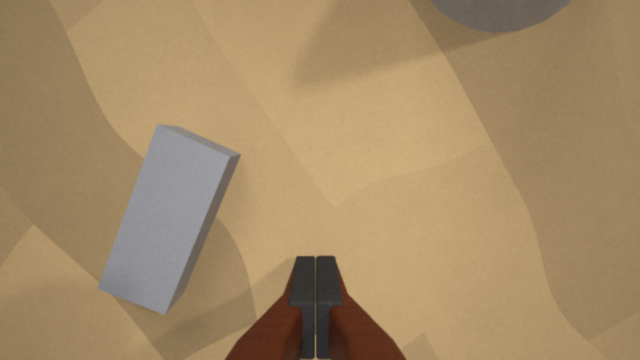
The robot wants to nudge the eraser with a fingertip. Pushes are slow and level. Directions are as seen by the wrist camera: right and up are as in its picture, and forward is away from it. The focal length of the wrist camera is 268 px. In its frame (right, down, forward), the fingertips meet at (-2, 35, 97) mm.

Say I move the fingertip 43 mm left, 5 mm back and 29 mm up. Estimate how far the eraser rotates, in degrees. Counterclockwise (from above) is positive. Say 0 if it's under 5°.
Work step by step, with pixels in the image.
The push goes from (315, 276) to (189, 199).
In the image, it goes mostly left.
The center of mass is at (171, 219).
The push's line passes above the center of mass.
Pushing left, above the center of mass, turns it counterclockwise.
Answer: 28
